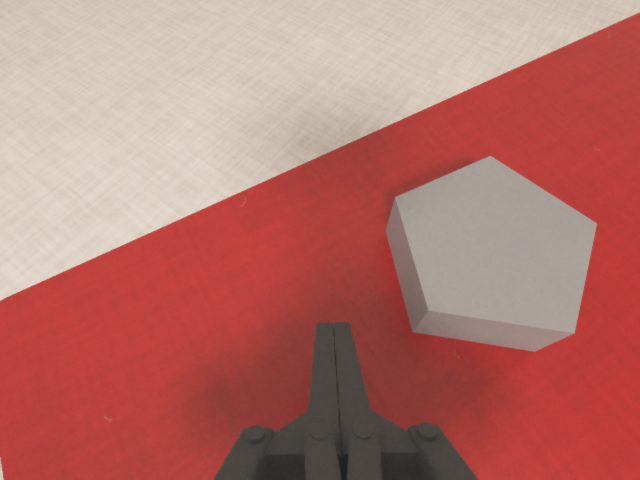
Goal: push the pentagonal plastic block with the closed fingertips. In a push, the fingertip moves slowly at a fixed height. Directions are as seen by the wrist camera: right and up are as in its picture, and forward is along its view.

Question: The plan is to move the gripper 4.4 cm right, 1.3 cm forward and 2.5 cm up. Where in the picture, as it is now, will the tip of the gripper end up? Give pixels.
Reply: [436, 278]

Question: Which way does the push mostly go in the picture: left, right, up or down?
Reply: right

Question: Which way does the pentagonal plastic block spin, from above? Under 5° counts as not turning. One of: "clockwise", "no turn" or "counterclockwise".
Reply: no turn
